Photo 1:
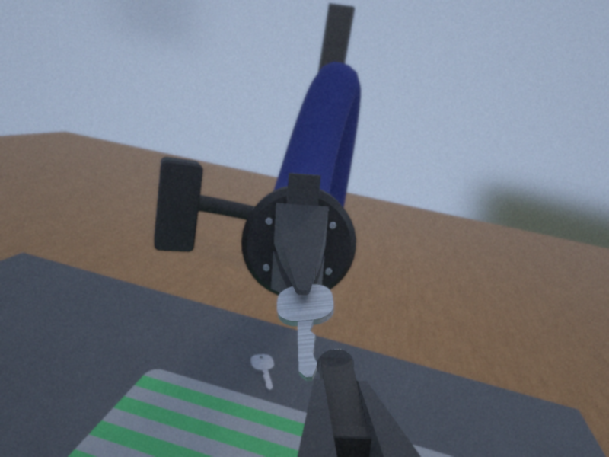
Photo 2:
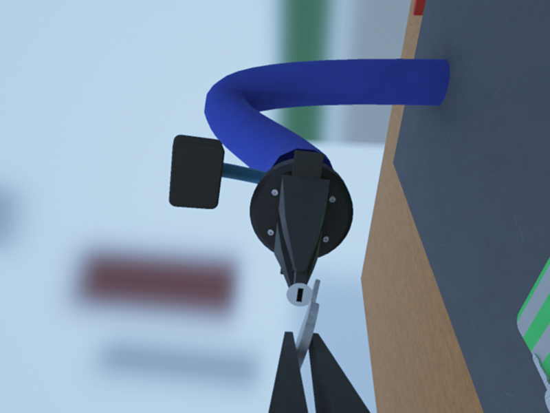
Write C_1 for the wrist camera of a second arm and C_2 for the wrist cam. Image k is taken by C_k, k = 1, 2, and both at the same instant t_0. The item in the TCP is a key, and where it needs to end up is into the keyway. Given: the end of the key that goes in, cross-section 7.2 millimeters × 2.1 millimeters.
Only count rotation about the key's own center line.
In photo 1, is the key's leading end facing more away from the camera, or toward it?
toward
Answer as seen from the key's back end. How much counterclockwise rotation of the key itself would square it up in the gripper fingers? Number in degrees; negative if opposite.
10
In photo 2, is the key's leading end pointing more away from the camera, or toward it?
away
